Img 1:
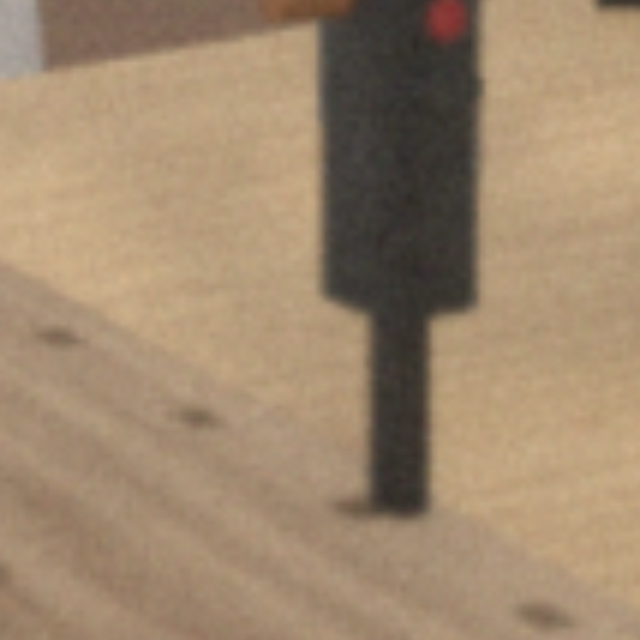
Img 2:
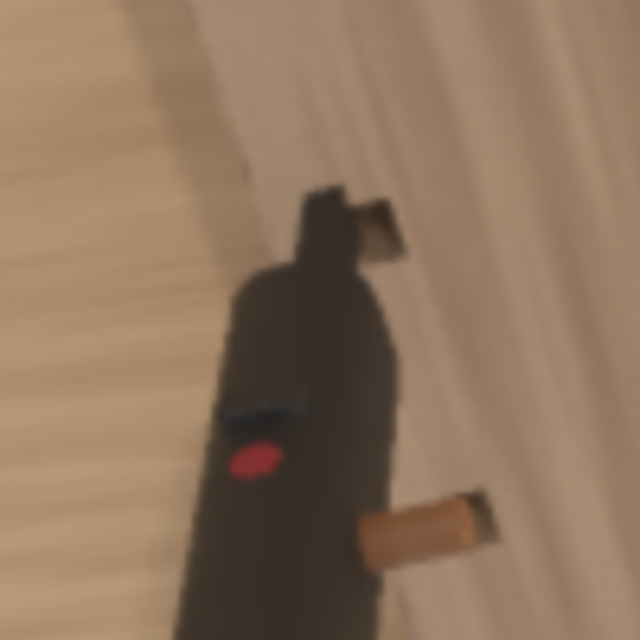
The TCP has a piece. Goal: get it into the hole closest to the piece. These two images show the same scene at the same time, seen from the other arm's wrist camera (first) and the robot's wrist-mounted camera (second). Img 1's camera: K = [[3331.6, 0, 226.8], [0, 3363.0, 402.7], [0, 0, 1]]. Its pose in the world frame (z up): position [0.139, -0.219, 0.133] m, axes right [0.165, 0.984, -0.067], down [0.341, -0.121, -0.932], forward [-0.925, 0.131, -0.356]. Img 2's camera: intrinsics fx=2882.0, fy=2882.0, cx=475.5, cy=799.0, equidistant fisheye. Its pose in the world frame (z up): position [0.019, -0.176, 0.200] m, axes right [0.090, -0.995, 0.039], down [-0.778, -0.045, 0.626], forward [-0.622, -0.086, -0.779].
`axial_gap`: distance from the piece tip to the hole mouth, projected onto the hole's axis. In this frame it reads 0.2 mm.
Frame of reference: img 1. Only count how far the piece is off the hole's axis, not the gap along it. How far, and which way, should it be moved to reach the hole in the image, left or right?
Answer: 2.8 mm left
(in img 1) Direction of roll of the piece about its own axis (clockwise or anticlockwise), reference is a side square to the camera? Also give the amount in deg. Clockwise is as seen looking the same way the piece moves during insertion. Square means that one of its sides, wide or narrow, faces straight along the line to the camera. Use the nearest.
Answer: Unclear from this view: probably between 27 deg anticlockwise and 76 deg anticlockwise. I'd look again from closer, or from another side.
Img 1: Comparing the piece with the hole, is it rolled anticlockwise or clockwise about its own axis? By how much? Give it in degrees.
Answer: Hard to tell from this view: probably between 19 deg clockwise and 9 deg anticlockwise. A closer look or another angle would help.
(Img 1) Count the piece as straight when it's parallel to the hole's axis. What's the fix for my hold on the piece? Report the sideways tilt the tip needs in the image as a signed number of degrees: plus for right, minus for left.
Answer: -3°
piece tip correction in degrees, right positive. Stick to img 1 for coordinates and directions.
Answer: -3
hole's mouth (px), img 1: (356, 509)
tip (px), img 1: (399, 510)
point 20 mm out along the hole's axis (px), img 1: (370, 210)
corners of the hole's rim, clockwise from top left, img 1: (320, 502), (358, 496), (393, 515), (354, 522)
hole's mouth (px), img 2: (375, 232)
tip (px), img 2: (333, 212)
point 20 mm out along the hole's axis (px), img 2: (338, 415)
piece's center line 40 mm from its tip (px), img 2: (277, 635)
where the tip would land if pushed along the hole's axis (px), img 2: (333, 210)
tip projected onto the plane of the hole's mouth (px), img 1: (399, 514)
